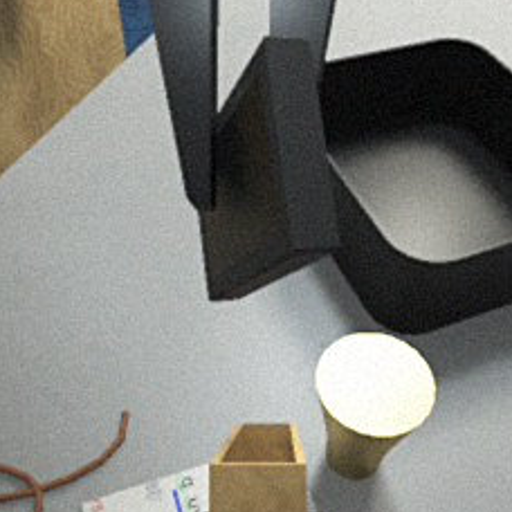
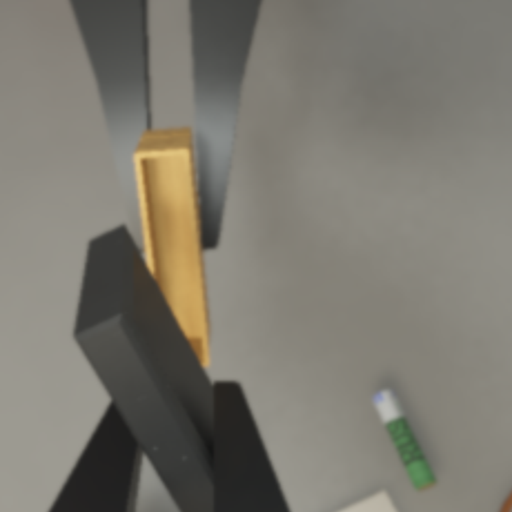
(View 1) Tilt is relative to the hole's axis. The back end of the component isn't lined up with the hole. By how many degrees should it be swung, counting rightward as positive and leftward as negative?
+7°
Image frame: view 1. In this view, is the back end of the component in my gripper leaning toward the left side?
Yes
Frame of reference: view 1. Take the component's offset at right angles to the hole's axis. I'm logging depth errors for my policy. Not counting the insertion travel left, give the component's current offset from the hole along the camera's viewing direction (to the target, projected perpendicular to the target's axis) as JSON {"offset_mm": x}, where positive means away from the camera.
{"offset_mm": 2.6}
